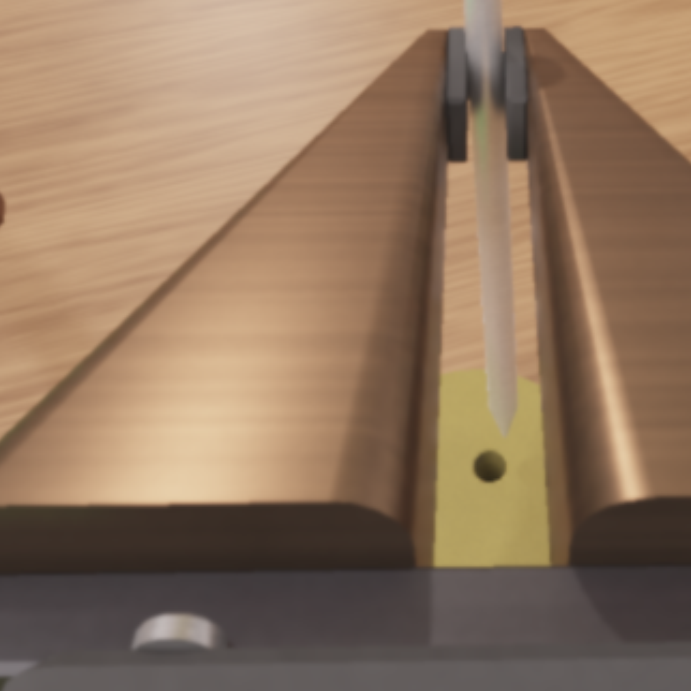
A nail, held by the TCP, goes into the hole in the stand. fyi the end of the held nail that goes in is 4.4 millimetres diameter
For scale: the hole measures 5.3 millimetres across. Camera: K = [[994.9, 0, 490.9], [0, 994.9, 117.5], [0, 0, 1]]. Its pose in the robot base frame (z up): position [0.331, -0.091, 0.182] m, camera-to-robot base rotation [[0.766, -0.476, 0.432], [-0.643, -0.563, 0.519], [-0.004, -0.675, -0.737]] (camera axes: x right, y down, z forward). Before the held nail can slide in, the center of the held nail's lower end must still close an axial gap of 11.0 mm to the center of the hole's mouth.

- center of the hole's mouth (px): [490, 465]
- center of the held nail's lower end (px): [505, 435]
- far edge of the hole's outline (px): [490, 449]
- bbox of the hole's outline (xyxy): [473, 449, 506, 482]
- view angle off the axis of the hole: 23.2°
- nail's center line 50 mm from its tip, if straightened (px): [507, 241]
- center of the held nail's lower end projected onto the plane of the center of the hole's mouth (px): [504, 466]
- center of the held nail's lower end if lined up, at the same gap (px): [489, 435]
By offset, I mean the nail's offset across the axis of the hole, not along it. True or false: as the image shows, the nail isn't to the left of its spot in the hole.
True
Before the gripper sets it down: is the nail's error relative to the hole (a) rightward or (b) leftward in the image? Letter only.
a
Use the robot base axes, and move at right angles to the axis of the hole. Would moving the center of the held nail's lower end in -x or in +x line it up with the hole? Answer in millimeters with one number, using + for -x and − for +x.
1.7
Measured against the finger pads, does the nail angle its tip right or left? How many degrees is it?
right, 2.0°
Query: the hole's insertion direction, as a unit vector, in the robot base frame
[0.00, 0.00, -1.00]
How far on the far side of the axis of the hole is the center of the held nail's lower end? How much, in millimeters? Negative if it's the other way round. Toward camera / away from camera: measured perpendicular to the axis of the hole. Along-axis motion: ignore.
0.0
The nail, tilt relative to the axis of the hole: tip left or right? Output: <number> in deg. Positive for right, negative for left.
2.3
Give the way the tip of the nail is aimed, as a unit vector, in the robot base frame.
[-0.15, -0.24, -0.96]
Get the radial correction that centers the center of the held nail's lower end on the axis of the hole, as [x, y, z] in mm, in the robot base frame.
[-1.7, 1.5, 0.0]
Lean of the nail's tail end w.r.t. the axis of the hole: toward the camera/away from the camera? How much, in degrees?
away, 16.5°
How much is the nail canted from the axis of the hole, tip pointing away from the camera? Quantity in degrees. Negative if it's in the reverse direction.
-16.5
